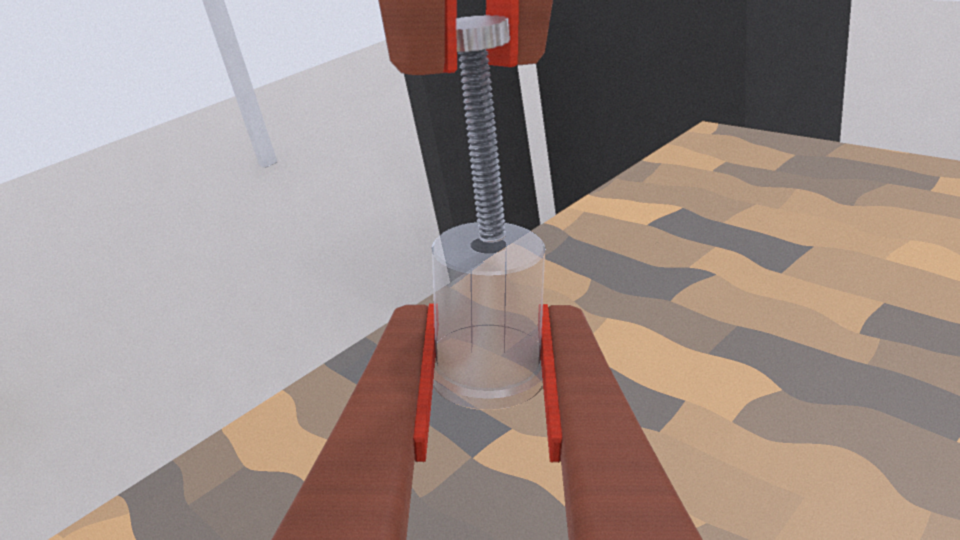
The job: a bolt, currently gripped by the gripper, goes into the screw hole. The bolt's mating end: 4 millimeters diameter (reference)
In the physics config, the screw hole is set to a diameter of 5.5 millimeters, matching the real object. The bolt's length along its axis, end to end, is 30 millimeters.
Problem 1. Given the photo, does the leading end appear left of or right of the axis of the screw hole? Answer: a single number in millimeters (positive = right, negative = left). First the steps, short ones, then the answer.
Leading end at (492,237), screw hole at (488,245)
Gap along the axis ≈ 2.6 mm
Pushed straight in, it lands at (492,252)
Its miss has a component of 4.0 px right
Scale that way ≈ 6.72 px/mm
Offset = 4.0 / 6.72 = 0.6 mm
Final answer: 0.6
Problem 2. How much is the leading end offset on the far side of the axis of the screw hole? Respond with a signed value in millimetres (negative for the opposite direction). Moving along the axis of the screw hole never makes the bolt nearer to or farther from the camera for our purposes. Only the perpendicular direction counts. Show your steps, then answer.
Leading end at (492,237), screw hole at (488,245)
Gap along the axis ≈ 2.6 mm
Pushed straight in, it lands at (492,252)
Its miss has a component of 7.9 px closer to the camera
Scale that way ≈ 3.1 px/mm
Offset = 7.9 / 3.1 = 2.5 mm
Final answer: -2.5
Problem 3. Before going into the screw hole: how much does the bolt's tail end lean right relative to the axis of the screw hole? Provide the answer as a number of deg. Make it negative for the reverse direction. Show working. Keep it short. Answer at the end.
Leading end at (492,237)
30 mm back along its center line: (470,23)
If it were straight, that would be at (494,24)
The difference has a component of 23.8 px left
At about 7.9 px/mm, that's 23.8 / 7.9 = 3.0 mm
Its tail end leans asin(3.0 / 30) = 6° that way, so its leading end points right
Final answer: -6
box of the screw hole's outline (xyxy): [470, 237, 506, 253]
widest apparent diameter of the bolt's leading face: 26 px
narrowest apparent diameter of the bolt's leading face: 11 px
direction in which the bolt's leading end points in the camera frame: [0.10, 0.88, 0.46]
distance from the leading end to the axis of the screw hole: 2.6 mm
